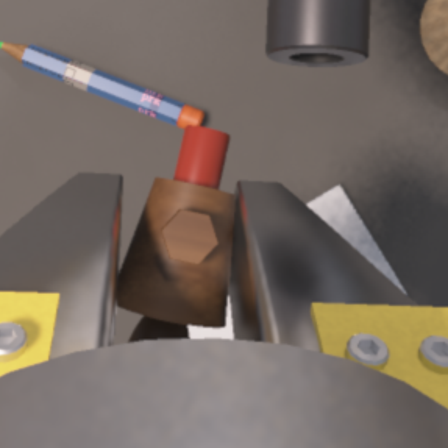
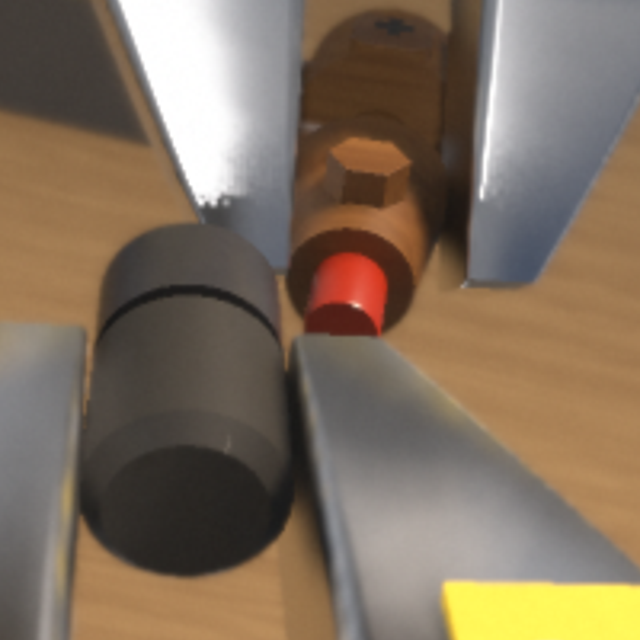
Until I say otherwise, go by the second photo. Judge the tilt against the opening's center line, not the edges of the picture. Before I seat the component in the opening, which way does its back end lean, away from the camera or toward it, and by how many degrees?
Away from the camera, by 1.6 degrees.

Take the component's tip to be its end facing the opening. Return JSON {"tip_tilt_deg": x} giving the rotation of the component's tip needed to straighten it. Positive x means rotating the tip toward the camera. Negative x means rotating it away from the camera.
{"tip_tilt_deg": -1.6}

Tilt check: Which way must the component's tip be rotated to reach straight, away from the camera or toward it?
The tip must be rotated 1.6° away from the camera.

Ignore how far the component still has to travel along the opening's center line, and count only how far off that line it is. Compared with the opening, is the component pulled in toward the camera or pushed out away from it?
Pushed out

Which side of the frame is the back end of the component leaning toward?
Right

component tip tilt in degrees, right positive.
-9.7

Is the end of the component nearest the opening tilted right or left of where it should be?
left

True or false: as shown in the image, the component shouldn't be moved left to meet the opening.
False
